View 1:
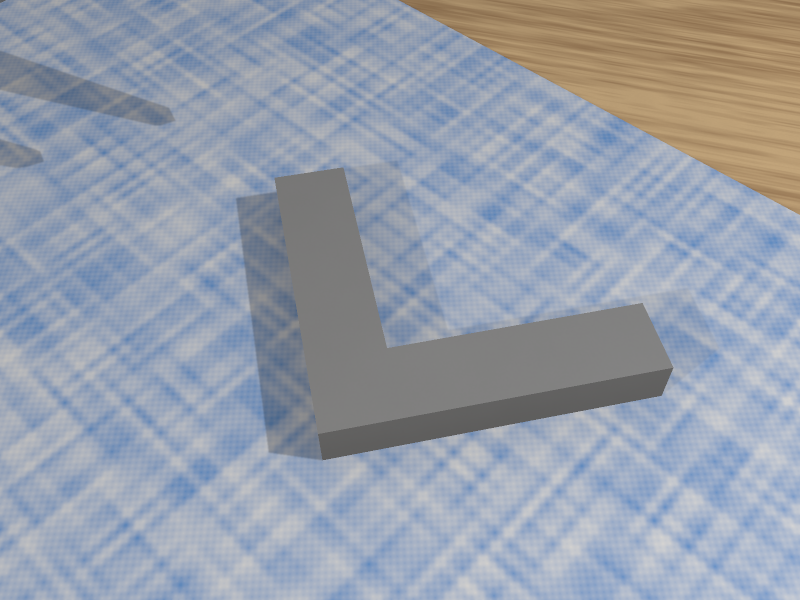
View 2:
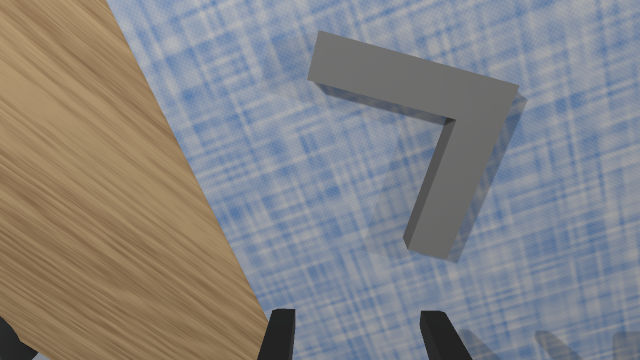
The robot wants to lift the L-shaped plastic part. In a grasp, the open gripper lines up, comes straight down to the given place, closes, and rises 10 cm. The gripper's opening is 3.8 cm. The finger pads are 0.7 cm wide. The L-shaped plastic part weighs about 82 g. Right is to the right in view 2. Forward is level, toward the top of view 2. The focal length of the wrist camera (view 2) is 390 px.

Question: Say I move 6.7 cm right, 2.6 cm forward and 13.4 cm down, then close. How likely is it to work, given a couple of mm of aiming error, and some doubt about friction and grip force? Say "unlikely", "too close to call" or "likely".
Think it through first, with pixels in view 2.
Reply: Open fingertips: (421, 134) and (484, 135)
Their height above the table: 0.6 cm
Way in: a finger hits the L-shaped plastic part at (498, 135).
Answer: unlikely

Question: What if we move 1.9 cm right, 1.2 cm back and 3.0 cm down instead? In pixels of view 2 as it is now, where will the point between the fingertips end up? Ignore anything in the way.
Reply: (399, 290)

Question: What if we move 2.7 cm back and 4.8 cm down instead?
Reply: (347, 295)
